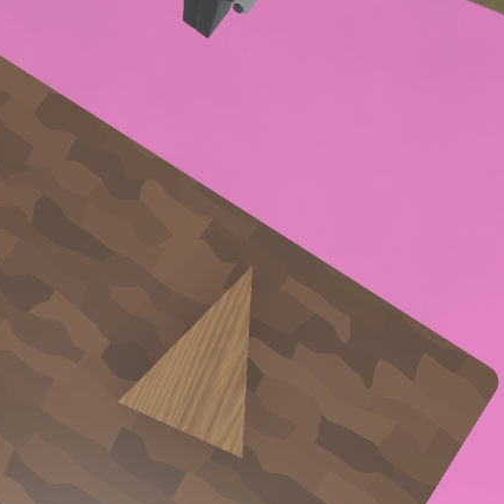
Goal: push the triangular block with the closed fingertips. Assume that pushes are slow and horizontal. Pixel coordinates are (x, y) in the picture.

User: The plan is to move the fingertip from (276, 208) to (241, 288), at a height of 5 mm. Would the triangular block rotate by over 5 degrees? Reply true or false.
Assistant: false

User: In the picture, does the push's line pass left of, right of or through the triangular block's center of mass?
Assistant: Through it

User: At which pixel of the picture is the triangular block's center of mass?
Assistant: (203, 374)
